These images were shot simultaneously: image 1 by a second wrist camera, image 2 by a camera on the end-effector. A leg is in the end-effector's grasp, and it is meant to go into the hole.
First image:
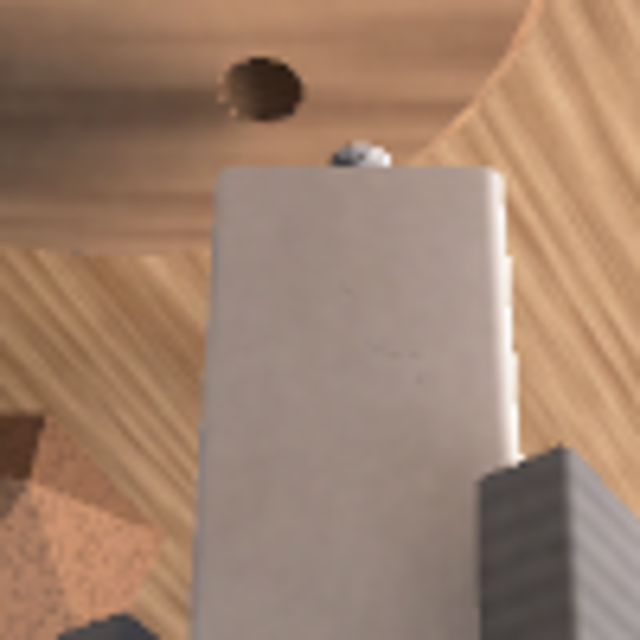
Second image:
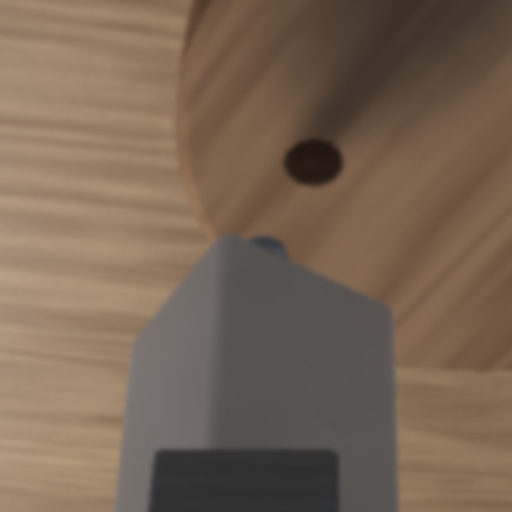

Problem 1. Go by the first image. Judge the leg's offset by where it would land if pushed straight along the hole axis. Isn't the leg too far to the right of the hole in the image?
Yes
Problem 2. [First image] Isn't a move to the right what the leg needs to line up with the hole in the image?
No
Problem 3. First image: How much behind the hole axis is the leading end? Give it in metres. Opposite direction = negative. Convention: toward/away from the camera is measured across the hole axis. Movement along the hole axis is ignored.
+0.0012
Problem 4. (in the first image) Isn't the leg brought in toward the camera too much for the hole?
No
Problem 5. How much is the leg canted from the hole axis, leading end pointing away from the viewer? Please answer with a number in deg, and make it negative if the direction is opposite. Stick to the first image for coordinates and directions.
0
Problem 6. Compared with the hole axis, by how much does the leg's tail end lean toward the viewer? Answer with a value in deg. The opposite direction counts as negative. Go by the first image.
0
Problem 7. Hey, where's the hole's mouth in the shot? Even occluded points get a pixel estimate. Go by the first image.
[261, 91]
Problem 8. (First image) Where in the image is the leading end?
[360, 166]
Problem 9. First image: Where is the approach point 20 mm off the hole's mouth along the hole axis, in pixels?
[253, 234]
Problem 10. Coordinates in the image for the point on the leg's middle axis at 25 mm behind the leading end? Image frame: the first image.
[359, 365]
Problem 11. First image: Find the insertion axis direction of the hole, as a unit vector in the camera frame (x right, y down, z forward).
[-0.05, -0.57, 0.82]
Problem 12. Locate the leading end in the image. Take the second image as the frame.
[263, 251]
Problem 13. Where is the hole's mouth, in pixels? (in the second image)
[314, 163]
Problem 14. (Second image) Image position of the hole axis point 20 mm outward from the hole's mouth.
[313, 273]
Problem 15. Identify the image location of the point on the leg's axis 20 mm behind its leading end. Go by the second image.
[258, 369]
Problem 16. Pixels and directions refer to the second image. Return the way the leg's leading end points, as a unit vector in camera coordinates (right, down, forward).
[-0.01, -0.62, 0.78]
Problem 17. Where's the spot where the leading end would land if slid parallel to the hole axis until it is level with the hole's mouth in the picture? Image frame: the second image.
[266, 203]
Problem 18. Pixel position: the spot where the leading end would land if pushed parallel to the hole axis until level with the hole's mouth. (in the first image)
[359, 104]
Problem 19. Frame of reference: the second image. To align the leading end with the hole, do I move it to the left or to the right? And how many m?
0.0061 m right
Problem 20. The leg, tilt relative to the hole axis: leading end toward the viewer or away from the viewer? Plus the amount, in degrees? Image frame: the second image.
0°
